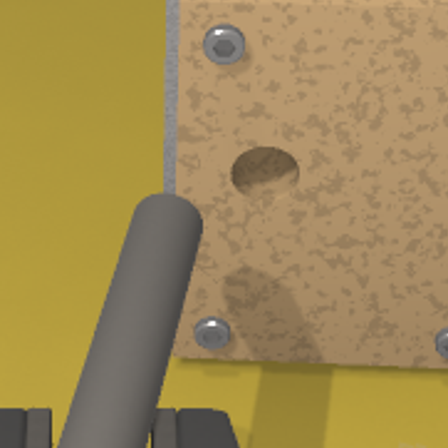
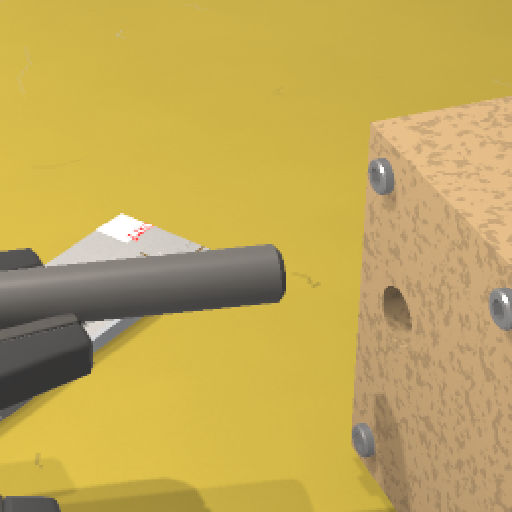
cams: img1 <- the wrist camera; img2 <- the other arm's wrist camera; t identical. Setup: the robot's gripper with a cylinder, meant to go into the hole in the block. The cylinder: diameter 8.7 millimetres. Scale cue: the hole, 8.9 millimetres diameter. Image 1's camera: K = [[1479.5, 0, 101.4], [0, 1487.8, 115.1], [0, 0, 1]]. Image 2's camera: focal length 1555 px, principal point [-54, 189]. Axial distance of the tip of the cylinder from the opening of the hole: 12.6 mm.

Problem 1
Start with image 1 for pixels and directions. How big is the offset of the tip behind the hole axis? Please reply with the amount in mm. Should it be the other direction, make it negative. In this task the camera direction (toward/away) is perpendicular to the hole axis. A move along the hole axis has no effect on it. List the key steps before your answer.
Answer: Image 1: tip at [169, 217], hole at [265, 174]
Image 2: tip at [279, 272], hole at [396, 316]
Let g be the gap along the axis, d the offset away from image 1's camera, and s the offset to the right in image 1
s ≈ -11.9 mm
In image 1 it looks 4.9 mm out along the axis: 0.6 g + 0.8 d + 0.04 s = 4.9
In image 2 it looks 14.6 mm out along the axis: 0.92 g + 0.24 d - 0.31 s = 14.6
Solving: g = 12.6 mm, d = -2.7 mm
Final answer: -2.7
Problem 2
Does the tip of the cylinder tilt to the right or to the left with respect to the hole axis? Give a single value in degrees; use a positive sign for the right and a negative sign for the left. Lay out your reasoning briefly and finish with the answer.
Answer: Tip at [169, 217]
30 mm back along its center line: [118, 392]
If it were straight, that would be at [159, 398]
The difference has a component of 41.9 px to the left
At about 9.54 px/mm, that's 41.9 / 9.54 = 4.4 mm
Its tail end leans asin(4.4 / 30) = 8° that way, so its tip points to the right
Final answer: +8
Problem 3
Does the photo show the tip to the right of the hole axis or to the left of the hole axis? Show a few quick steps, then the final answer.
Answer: Tip at [169, 217], hole at [265, 174]
Gap along the axis ≈ 12.6 mm
Pushed straight in, it lands at [172, 155]
Its miss has a component of 92.8 px to the left
Scale that way ≈ 7.81 px/mm
Offset = 92.8 / 7.81 = 11.9 mm
Final answer: Left
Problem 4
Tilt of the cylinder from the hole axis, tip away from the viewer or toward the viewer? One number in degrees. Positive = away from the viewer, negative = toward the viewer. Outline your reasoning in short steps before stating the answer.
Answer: If it were straight, the cylinder would be seen about 39° from end-on
It's seen about 39° from end-on
Its tail end leans 39 - 39 = 0°
Final answer: 0
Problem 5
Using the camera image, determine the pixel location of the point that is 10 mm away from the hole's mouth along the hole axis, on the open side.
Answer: [266, 223]
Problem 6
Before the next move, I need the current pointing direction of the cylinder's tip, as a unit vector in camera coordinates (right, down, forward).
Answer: [0.22, -0.55, 0.80]
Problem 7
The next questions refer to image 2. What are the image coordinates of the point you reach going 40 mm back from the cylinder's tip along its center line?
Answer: [7, 300]
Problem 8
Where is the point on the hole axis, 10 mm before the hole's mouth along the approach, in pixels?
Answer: [330, 329]
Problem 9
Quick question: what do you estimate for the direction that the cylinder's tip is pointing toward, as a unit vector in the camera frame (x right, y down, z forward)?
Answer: [1.00, -0.10, 0.02]
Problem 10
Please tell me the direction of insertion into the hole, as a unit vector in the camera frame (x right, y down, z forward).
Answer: [0.97, -0.18, 0.14]
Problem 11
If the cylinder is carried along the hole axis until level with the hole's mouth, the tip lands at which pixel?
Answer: [360, 256]
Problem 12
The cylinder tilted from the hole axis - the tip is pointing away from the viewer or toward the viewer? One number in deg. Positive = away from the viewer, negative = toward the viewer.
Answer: -6
